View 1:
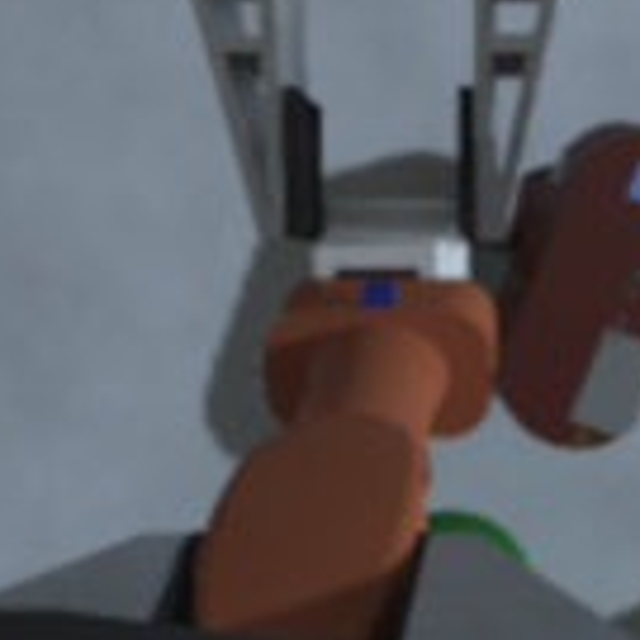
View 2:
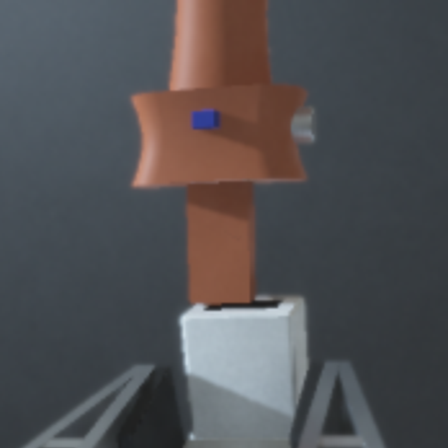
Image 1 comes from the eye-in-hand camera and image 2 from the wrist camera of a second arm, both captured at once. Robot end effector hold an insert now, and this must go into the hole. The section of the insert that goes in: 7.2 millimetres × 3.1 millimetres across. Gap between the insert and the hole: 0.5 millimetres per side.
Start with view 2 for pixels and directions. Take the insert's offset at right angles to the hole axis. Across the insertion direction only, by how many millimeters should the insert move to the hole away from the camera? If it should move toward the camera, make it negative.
-1 mm
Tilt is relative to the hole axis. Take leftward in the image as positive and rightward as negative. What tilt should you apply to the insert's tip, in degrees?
-2.1°
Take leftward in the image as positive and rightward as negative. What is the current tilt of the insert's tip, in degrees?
2.1°
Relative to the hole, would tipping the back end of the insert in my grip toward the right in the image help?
No
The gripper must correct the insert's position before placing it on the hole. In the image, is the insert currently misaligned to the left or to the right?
To the left
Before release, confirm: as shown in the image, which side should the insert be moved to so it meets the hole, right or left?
Right
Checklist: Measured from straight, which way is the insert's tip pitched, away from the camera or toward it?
The tip is pitched 6.0° toward the camera.
